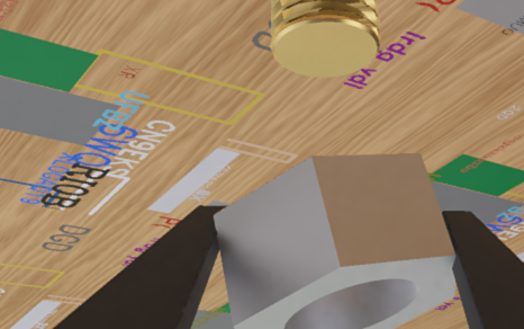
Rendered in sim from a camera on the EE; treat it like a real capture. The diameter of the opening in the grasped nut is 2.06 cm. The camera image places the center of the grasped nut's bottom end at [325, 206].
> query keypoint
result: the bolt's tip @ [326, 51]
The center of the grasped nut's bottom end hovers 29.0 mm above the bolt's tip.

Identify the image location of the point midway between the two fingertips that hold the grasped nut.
[336, 218]
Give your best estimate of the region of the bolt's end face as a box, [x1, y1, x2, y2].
[274, 22, 376, 77]
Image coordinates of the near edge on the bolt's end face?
[325, 22]
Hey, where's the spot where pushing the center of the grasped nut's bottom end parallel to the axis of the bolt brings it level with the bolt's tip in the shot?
[322, 53]
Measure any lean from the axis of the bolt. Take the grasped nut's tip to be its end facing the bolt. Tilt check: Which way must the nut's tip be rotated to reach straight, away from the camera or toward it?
The tip must be rotated 2° toward the camera.
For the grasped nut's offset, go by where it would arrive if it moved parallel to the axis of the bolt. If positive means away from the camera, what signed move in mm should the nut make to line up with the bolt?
-0.7 mm
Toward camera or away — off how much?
0.7 mm away from the camera.
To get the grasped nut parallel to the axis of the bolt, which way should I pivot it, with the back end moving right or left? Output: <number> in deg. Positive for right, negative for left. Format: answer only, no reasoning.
-12
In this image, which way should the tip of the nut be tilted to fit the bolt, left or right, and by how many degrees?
Right, 12 degrees
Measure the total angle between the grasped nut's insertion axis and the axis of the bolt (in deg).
12°
